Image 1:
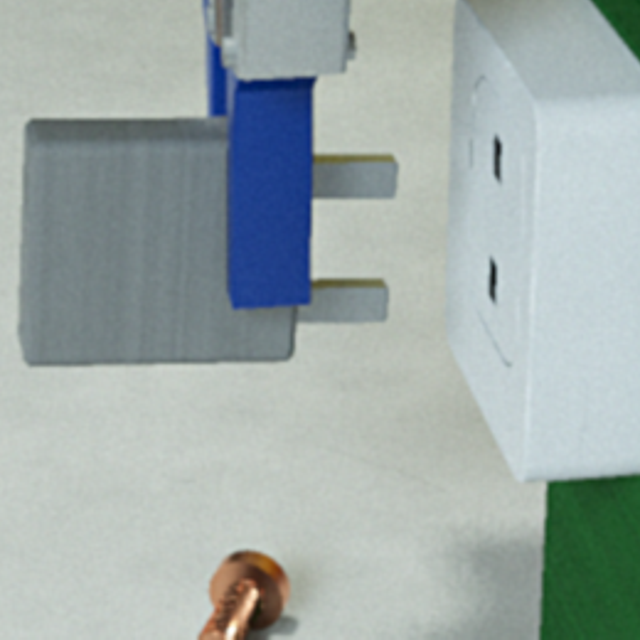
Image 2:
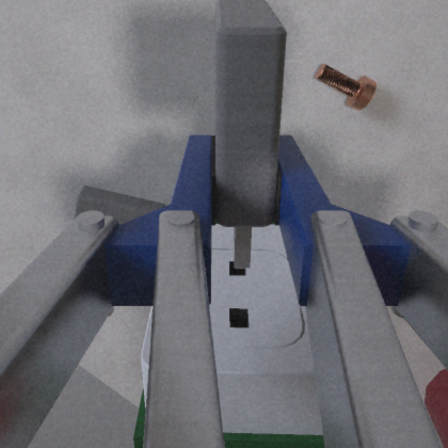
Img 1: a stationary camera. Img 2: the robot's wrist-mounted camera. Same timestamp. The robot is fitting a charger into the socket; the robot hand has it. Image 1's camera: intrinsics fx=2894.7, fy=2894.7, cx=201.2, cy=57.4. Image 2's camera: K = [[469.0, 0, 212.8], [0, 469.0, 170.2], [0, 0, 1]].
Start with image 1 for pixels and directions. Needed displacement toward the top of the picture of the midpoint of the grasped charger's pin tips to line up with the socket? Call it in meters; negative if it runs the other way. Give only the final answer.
0.0019

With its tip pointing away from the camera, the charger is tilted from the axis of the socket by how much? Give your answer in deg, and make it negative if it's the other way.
1

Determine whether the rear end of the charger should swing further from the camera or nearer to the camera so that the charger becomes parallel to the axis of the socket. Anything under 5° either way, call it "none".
none

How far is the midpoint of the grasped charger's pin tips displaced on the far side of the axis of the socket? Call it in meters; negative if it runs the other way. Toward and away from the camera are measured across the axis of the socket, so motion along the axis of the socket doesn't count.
0.0009

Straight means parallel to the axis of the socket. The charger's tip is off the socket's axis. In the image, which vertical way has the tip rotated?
Down

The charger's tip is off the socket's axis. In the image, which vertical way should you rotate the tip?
Up
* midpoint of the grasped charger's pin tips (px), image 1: (390, 238)
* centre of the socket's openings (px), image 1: (495, 220)
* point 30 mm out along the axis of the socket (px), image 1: (315, 231)
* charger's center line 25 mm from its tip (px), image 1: (240, 240)
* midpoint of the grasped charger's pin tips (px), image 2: (239, 236)
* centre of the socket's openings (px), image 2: (238, 291)
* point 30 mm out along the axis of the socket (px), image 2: (240, 199)
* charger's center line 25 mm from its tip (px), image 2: (241, 155)
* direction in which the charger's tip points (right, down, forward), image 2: [0.00, 0.88, 0.47]
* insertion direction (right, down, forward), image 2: [0.00, 0.91, 0.42]
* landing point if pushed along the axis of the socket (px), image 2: (238, 286)
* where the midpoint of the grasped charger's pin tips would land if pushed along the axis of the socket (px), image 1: (494, 231)
